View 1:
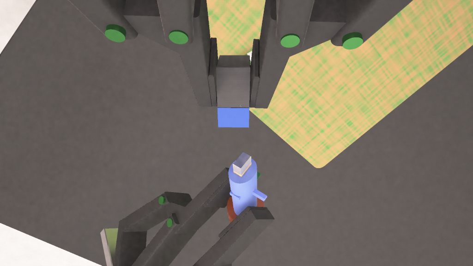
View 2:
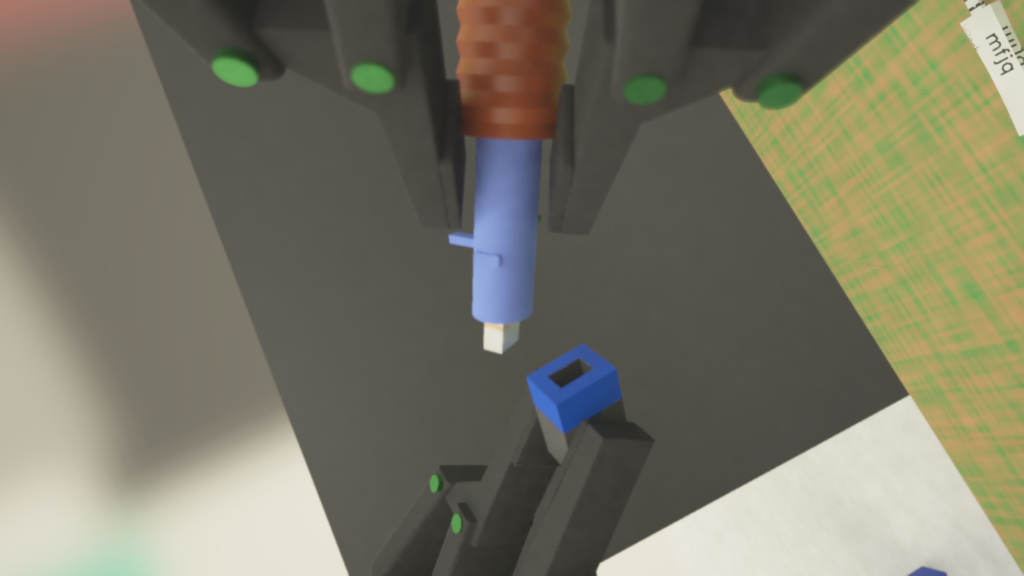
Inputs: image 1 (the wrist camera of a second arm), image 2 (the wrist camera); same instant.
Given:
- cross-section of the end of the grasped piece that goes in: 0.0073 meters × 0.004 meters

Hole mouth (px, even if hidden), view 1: [234, 118]
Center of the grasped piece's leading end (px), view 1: [241, 160]
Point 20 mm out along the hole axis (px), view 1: [234, 157]
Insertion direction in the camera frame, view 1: [0.00, -0.86, -0.51]
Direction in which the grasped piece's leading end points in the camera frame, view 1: [-0.06, -0.64, -0.77]
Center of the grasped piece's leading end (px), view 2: [501, 344]
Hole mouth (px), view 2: [570, 372]
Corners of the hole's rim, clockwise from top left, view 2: [548, 376], [579, 357], [593, 368], [560, 388]
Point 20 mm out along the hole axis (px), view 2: [551, 295]
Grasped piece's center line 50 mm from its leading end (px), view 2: [511, 79]
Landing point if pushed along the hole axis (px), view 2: [516, 391]
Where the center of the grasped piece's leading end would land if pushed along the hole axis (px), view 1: [242, 132]
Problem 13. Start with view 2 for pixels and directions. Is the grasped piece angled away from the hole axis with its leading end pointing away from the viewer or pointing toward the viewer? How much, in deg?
Toward, 10°
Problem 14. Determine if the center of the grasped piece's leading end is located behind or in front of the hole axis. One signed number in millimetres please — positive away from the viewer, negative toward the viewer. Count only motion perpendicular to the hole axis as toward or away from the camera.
-1.2
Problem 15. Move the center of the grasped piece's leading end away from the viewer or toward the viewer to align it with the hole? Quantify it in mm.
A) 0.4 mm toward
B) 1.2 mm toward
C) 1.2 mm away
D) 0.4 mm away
C
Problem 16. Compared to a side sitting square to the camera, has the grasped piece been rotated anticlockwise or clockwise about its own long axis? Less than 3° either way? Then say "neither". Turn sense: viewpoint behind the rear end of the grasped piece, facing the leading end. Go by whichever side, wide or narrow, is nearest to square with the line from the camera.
Clockwise
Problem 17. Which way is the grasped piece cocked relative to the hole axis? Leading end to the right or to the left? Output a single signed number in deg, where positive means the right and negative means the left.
-17
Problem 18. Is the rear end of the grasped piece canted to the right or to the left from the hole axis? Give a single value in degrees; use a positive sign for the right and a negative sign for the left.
17
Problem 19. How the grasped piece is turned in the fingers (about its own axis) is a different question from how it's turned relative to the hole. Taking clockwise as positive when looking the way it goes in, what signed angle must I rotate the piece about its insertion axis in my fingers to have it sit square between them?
-27°
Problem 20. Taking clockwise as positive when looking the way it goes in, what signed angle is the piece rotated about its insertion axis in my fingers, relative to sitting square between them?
27°
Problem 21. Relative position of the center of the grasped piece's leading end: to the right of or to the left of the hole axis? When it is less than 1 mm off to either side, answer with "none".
Left
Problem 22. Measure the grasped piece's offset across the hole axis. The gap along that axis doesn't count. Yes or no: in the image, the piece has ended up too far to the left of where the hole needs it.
Yes
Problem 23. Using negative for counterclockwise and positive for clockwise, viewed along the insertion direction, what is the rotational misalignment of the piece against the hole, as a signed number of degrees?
-35°
